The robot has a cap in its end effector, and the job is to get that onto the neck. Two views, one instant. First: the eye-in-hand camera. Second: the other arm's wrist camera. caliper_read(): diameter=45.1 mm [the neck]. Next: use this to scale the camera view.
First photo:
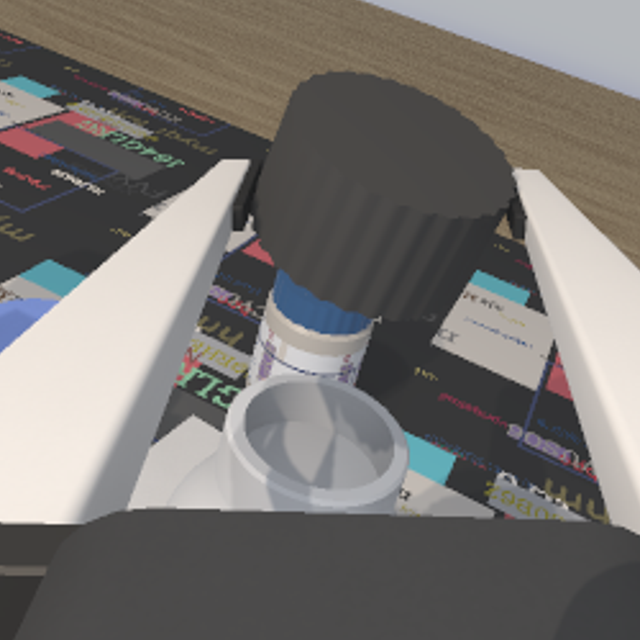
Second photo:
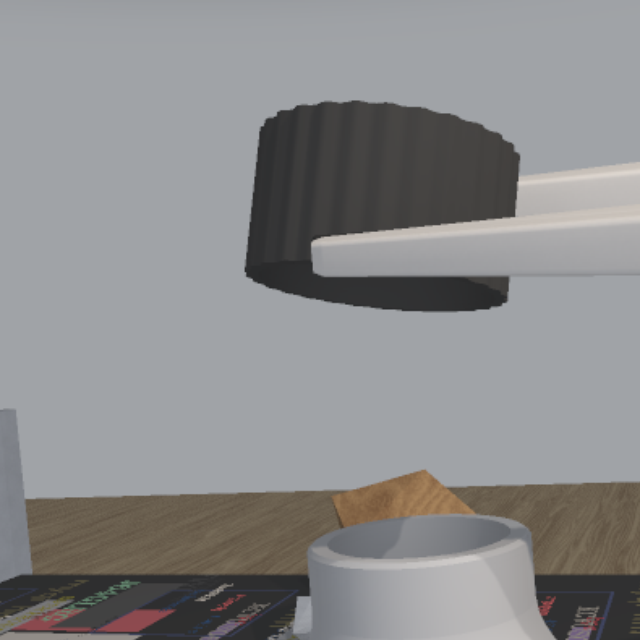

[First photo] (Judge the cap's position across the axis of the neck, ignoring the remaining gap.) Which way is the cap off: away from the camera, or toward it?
away
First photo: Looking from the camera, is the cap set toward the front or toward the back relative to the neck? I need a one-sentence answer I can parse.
It is set toward the back.
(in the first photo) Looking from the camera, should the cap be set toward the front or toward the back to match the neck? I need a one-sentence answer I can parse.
It should be set toward the front.
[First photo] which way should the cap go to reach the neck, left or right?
right
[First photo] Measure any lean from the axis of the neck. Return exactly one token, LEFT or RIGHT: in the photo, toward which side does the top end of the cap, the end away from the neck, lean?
RIGHT
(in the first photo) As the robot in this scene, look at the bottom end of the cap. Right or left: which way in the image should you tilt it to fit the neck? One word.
right
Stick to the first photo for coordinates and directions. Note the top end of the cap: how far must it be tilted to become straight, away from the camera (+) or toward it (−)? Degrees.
9°
